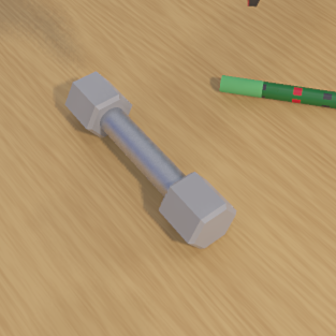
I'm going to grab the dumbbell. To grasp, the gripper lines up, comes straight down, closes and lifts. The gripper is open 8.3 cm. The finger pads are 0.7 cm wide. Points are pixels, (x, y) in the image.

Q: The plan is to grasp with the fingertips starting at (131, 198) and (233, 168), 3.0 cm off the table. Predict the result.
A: It slips out of the fingers as they lift.
